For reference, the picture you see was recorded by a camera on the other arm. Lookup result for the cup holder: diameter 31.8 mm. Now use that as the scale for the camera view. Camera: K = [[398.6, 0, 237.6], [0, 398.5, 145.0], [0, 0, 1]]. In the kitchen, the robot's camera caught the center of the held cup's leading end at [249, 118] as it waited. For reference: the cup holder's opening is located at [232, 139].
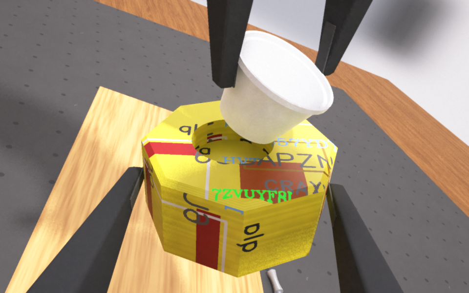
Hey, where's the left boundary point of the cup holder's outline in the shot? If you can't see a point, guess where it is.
[191, 136]
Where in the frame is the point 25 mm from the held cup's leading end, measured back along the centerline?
[286, 68]
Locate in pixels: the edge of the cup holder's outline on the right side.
[274, 143]
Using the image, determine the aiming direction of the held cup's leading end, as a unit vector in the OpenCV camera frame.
[-0.49, 0.63, 0.60]
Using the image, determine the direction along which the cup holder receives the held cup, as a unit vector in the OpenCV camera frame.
[-0.07, 0.84, 0.54]
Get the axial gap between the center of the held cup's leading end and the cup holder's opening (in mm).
9 mm
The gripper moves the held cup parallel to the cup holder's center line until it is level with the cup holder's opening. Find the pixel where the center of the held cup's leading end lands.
[247, 137]
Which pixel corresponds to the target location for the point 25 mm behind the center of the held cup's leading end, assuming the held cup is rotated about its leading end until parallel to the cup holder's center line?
[255, 54]
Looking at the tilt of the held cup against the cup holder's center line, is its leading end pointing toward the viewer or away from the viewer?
Away
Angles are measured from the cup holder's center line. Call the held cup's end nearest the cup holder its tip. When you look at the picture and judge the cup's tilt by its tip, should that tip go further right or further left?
The tip should go further right.
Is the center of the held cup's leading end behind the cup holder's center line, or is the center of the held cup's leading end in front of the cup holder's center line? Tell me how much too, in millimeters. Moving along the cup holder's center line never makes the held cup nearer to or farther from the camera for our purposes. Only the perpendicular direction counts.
Behind, 3 mm
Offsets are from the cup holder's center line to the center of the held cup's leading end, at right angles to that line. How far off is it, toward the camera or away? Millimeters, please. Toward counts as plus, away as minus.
-3 mm
